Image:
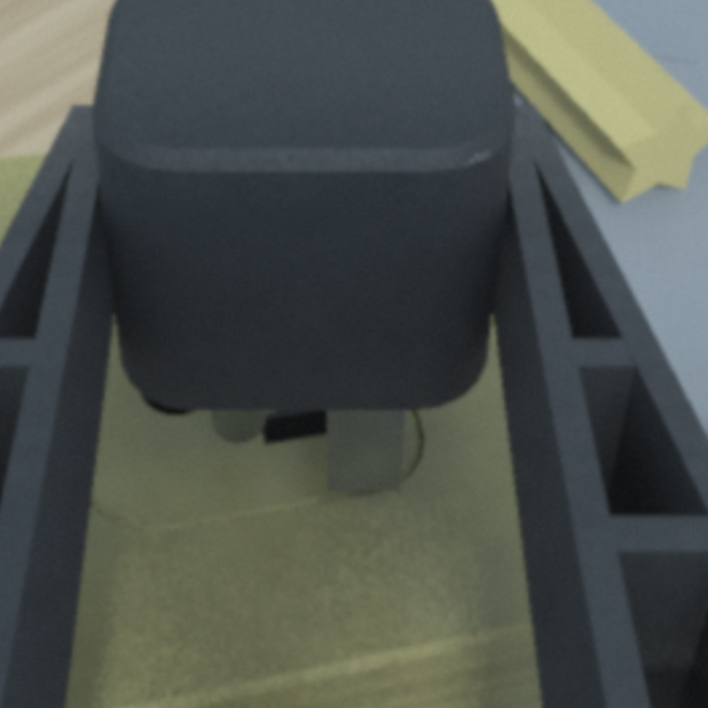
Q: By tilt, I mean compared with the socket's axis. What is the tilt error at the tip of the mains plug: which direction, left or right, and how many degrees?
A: Right, 6°

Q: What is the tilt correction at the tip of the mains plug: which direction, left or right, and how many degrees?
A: Left, 6°

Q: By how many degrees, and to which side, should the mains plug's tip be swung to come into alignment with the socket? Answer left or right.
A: 6 degrees, left

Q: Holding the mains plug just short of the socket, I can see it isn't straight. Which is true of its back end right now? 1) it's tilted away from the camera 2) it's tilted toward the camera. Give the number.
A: 2

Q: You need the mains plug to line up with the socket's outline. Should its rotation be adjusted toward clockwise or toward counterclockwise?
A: It should be adjusted toward counterclockwise.

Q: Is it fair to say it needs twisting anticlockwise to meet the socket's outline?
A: Yes

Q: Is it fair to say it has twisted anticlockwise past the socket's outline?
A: No

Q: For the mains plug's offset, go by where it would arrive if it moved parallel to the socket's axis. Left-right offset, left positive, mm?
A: -7.1 mm

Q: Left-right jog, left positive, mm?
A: 7.1 mm

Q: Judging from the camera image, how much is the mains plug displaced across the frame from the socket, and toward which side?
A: 7.1 mm toward the right

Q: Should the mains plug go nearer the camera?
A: No
